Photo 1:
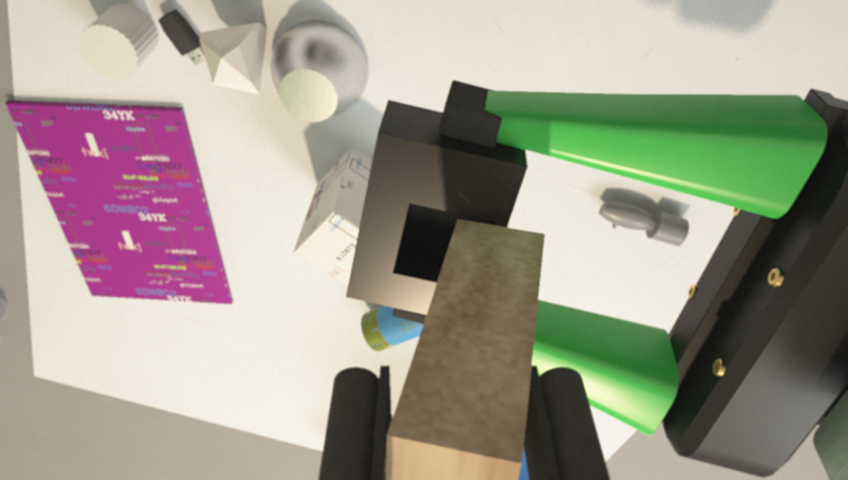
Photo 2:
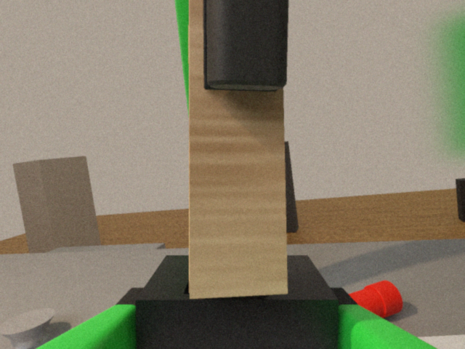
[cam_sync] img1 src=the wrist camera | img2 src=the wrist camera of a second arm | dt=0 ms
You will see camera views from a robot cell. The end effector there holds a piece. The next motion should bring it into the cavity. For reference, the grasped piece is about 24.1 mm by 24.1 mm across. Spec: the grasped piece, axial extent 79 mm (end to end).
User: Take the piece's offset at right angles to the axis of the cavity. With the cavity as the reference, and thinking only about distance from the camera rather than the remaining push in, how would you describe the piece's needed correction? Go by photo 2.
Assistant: Further from the camera
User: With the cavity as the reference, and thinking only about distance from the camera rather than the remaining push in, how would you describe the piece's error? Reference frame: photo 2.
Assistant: Closer to the camera than the target
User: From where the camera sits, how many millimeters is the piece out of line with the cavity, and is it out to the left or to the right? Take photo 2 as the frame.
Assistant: 2 mm, to the right
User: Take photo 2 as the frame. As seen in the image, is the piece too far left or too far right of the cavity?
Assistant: Too far right
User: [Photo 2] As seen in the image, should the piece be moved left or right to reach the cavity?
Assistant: Left
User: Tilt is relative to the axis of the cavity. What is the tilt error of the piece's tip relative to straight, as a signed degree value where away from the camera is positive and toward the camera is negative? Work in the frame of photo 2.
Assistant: -8°
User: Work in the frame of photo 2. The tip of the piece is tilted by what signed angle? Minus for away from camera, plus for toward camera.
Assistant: +8°
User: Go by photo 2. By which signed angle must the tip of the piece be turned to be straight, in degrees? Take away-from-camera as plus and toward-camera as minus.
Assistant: +8°
